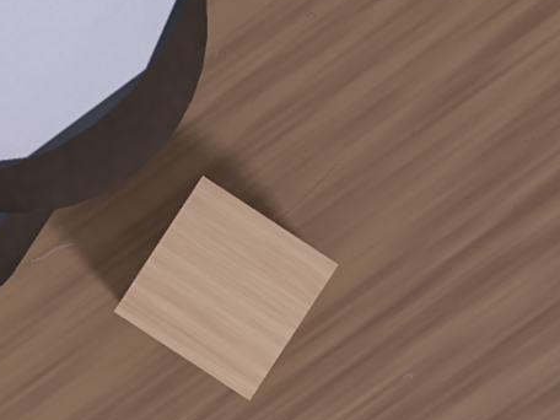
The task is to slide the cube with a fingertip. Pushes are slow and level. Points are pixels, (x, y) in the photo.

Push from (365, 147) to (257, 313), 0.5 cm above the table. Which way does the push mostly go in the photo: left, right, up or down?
down

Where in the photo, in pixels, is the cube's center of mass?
(225, 288)

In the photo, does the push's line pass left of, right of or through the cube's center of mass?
Right of it

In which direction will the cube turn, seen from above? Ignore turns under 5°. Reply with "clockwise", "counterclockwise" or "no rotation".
clockwise
